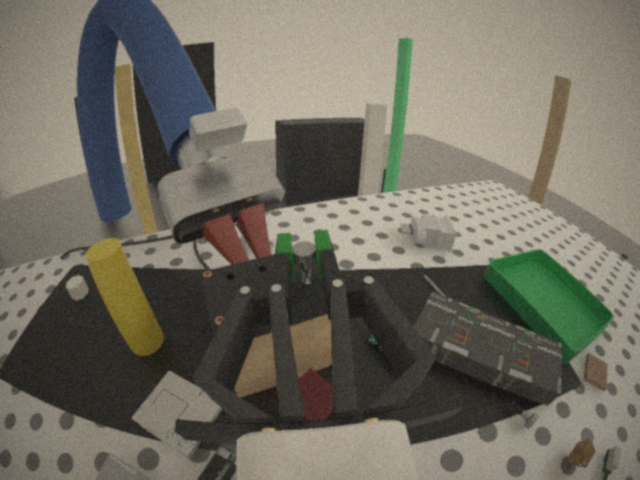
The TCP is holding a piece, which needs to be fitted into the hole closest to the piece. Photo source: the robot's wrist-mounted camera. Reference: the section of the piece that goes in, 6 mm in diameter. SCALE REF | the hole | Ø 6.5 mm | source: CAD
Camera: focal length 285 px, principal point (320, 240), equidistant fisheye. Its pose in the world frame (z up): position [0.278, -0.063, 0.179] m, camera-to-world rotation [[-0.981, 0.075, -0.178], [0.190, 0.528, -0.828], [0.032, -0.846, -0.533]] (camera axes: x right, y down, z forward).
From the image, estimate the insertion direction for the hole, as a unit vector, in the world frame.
[0.03, -0.09, -1.00]

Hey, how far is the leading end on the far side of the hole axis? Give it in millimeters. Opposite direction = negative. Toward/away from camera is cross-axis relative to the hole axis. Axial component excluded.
-2

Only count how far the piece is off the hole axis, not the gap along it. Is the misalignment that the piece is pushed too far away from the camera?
No

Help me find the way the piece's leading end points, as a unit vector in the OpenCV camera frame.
[0.03, 0.79, 0.61]

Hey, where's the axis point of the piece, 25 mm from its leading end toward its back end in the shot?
(304, 252)

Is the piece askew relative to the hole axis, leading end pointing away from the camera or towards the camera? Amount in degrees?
Away, 1°

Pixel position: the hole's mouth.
(306, 280)

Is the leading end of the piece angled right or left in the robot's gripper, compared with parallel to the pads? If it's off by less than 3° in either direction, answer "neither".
neither

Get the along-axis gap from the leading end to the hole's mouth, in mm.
1 mm

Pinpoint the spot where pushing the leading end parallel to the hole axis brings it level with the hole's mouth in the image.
(306, 282)

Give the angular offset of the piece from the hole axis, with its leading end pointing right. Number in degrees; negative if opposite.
6

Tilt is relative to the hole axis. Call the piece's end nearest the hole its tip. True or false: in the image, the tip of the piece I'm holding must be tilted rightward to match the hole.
False

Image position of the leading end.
(306, 281)

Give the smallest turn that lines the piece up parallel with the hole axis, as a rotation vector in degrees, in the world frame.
[0, -6, 1]

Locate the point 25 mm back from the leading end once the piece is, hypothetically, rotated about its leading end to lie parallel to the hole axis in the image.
(308, 252)
